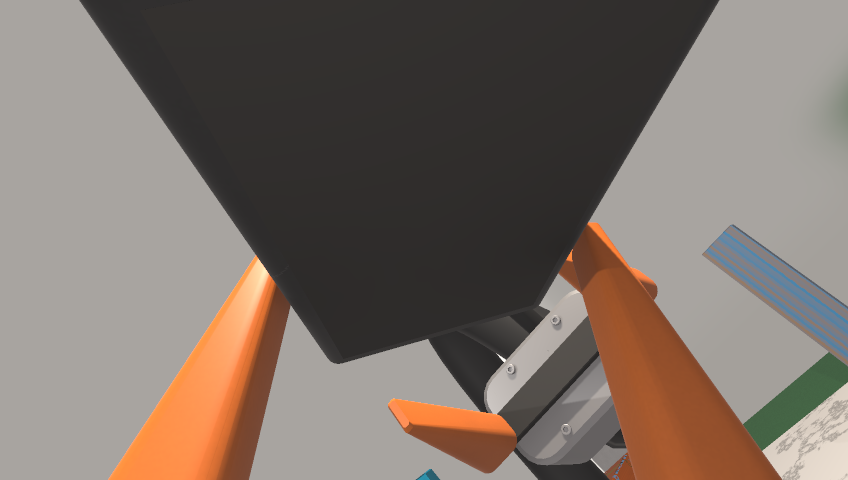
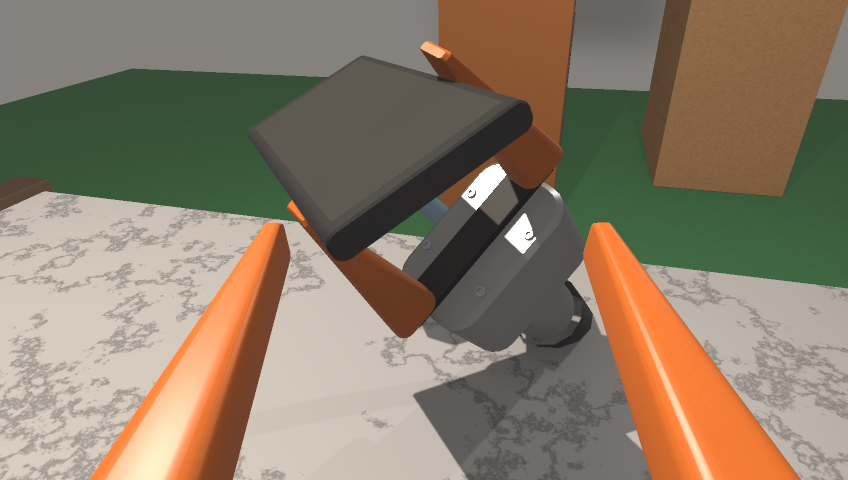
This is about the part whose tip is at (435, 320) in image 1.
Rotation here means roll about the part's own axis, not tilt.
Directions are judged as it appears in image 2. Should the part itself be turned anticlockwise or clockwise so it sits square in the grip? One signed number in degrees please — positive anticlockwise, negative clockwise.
16.2
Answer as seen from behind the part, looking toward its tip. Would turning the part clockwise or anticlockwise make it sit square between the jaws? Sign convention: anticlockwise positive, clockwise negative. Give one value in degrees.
-16.2
